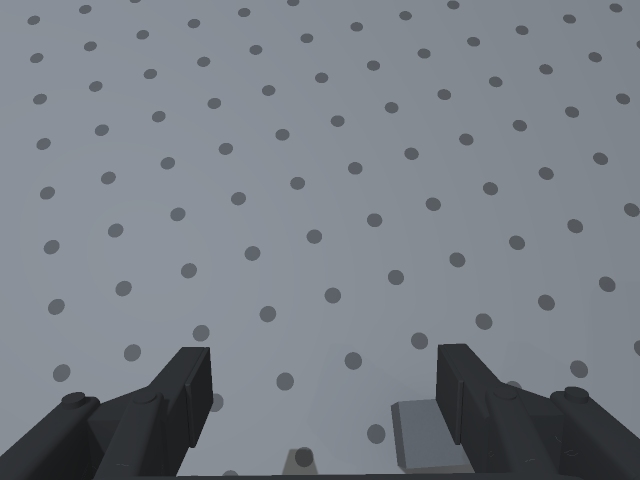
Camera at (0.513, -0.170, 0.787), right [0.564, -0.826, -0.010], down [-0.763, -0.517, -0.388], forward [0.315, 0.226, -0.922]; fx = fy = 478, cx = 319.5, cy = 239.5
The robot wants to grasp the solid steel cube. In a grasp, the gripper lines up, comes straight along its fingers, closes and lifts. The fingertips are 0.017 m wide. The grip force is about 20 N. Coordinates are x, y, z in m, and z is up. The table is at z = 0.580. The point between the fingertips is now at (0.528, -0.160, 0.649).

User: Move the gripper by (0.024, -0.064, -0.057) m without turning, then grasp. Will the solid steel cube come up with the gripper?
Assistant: No

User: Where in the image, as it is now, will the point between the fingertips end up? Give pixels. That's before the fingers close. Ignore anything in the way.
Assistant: (500, 438)

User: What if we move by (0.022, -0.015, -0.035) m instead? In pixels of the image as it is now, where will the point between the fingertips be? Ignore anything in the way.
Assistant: (393, 357)

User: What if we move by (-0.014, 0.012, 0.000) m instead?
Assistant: (261, 390)

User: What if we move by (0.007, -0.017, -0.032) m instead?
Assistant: (376, 396)

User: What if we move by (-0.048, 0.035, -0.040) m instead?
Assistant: (161, 446)

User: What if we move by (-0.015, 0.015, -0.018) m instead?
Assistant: (257, 393)

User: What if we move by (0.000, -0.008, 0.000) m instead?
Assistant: (349, 391)

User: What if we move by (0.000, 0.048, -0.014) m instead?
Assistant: (204, 295)
